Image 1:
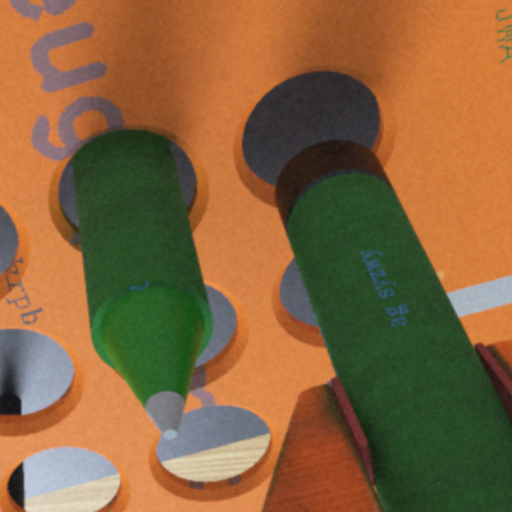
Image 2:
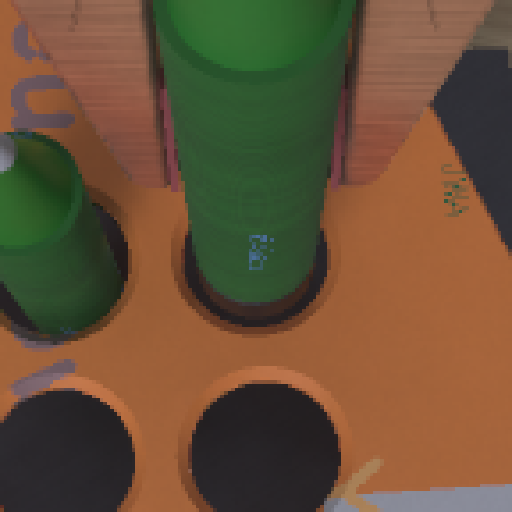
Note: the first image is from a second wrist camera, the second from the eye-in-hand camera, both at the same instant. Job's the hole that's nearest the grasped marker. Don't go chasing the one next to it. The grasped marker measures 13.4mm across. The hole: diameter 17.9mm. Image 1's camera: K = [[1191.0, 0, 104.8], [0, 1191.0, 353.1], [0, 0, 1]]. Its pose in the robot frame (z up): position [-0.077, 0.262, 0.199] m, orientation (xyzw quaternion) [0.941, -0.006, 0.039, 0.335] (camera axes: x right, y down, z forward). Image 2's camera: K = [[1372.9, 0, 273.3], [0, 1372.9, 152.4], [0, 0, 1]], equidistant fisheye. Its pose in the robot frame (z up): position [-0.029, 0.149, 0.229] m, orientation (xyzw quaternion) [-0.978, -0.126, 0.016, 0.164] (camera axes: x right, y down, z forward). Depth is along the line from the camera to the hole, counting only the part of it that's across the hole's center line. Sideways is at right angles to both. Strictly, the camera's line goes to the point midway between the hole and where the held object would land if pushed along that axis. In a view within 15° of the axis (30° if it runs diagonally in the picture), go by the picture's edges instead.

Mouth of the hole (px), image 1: (314, 141)
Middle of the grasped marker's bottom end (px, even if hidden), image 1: (327, 184)
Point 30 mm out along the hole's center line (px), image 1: (376, 283)
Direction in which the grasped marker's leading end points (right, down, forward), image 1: [-0.08, -0.63, 0.77]
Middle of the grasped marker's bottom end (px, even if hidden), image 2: (255, 263)
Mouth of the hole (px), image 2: (255, 252)
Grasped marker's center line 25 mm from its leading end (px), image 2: (255, 199)
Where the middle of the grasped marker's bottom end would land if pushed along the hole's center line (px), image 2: (255, 274)
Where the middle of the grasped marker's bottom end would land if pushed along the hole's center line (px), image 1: (317, 160)

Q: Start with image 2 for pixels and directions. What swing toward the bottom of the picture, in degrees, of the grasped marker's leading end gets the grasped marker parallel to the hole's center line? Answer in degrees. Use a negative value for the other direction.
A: 0

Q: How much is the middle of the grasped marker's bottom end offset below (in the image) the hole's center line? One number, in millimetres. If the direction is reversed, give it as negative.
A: 2.8

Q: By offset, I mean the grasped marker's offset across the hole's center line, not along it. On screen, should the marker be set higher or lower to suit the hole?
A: higher
